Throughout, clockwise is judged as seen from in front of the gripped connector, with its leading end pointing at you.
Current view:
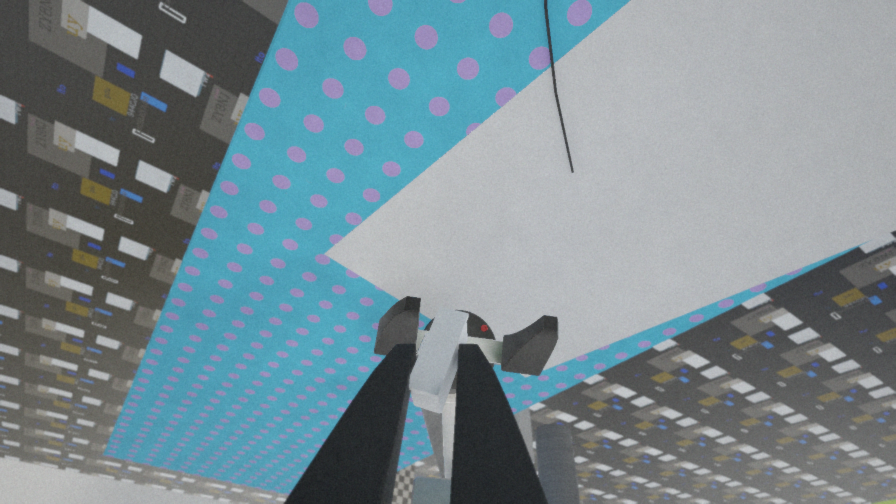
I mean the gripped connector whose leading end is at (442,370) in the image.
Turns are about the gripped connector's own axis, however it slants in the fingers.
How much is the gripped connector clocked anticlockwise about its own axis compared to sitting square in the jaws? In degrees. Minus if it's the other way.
17
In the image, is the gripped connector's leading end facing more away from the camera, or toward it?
Away
